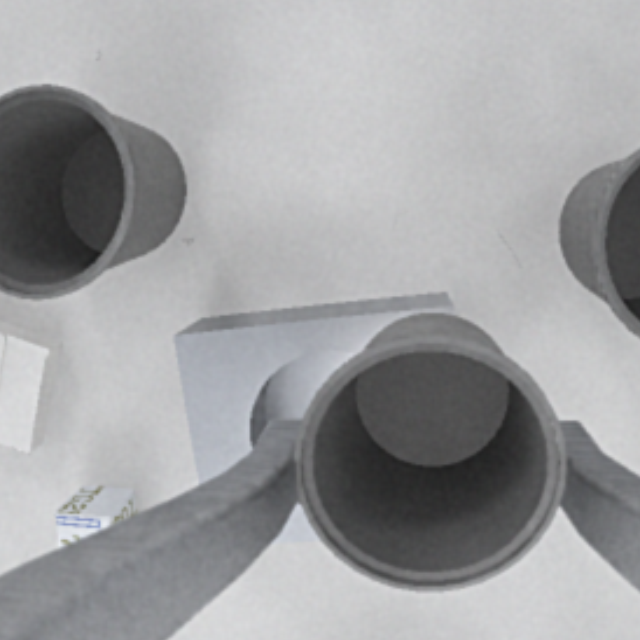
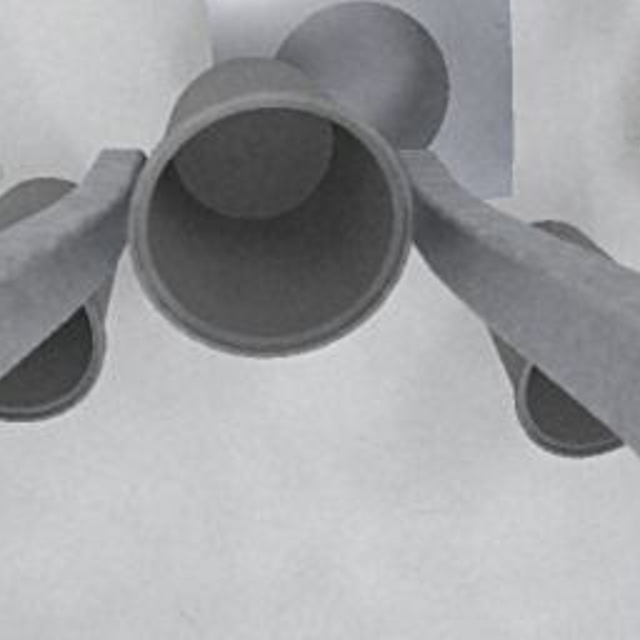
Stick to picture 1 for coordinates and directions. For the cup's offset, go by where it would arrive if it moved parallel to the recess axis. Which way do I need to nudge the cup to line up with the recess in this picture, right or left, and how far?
Left, 20.0 mm

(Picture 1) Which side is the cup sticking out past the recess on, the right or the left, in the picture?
right

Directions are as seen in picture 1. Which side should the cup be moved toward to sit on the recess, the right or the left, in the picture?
left

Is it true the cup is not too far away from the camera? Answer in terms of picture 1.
Yes

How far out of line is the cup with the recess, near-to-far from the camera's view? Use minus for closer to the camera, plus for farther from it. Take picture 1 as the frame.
-11.1 mm

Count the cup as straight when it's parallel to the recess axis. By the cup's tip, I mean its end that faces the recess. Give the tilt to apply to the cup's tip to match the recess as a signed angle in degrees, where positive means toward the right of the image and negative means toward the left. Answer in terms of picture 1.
-3°

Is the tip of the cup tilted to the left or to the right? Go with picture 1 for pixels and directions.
The tip is tilted to the right.

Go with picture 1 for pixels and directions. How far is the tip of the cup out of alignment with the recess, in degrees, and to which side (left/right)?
3 degrees, right
